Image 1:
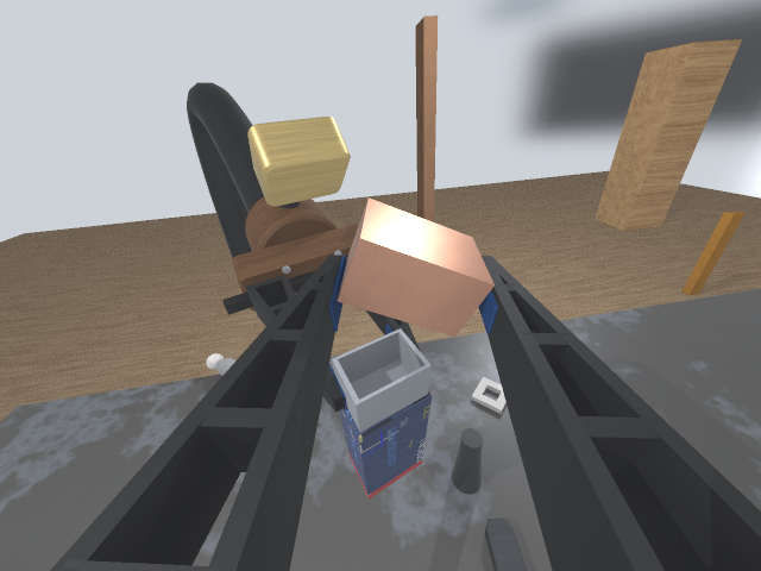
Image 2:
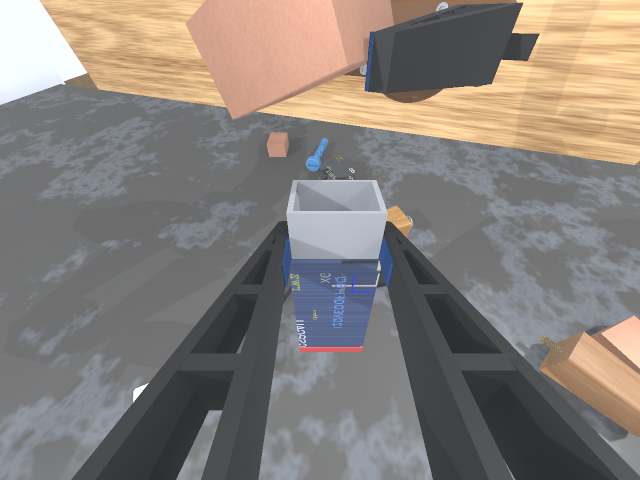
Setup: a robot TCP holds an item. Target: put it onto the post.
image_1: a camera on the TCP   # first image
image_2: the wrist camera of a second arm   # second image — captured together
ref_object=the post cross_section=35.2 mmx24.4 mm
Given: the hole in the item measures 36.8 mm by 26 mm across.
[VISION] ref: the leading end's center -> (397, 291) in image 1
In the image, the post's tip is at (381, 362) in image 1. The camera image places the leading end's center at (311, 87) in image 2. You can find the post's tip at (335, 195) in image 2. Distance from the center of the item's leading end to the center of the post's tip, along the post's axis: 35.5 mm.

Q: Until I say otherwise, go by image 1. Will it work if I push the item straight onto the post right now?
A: No. Tilt the item's tail end 21.8 deg to the left, pivoting on its leading end. Roll it 31.6 deg anticlockwise, as seen from its tail end. Move the item 7 mm to the left and 4 mm nearer to the camera. Then slide it straight on.
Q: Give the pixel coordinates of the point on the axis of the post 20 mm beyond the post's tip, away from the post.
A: (379, 330)
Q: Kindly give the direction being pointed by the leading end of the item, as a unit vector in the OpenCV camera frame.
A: [-0.35, 0.74, 0.57]
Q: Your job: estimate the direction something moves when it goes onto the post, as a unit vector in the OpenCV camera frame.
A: [0.02, 0.78, 0.63]
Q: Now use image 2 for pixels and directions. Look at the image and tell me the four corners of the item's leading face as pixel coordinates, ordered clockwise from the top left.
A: (233, 120), (348, 67), (398, 50), (292, 97)
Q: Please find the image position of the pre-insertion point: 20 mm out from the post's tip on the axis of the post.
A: (337, 141)
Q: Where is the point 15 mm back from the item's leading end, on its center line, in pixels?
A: (290, 21)
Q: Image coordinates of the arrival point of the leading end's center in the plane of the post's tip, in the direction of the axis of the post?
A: (314, 195)
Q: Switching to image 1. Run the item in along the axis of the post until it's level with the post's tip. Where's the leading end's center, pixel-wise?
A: (396, 353)
